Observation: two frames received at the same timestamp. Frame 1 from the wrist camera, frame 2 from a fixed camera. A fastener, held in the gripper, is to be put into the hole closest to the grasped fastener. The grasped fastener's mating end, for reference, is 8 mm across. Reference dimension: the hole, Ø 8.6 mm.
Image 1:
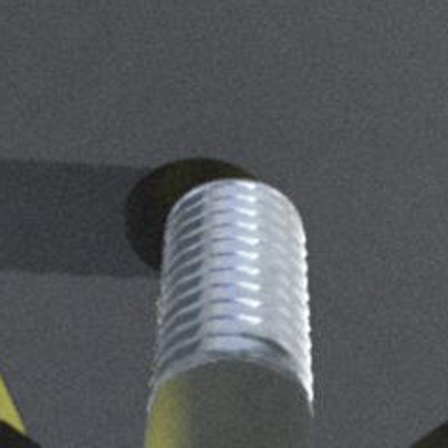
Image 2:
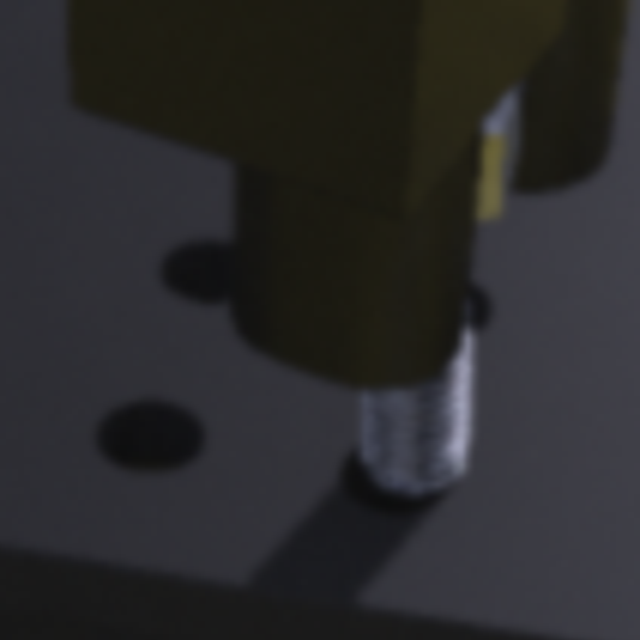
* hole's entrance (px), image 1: (199, 221)
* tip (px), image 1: (234, 233)
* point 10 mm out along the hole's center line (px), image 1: (195, 342)
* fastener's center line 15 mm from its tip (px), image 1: (230, 417)
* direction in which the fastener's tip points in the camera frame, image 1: [0.00, -0.44, 0.90]
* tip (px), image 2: (414, 460)
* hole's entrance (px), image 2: (395, 475)
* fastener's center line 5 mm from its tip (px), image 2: (415, 409)
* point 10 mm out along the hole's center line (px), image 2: (403, 372)
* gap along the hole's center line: 0.3 mm
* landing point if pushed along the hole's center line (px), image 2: (413, 463)
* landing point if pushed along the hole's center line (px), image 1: (234, 230)

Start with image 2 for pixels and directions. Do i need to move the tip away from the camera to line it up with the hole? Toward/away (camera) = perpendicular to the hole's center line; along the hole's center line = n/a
no

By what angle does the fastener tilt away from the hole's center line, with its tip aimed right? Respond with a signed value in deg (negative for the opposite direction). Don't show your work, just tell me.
+2.7

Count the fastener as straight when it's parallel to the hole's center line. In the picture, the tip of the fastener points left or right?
right

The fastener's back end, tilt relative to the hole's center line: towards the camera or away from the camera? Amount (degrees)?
away, 0.4°

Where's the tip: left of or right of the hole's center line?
right

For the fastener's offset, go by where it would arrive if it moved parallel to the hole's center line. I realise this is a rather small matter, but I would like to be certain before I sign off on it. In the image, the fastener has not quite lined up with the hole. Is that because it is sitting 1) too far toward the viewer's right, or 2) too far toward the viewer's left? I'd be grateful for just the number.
1

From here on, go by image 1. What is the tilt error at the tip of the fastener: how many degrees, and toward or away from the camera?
2.6° away from the camera

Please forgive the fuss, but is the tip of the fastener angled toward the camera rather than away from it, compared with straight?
No
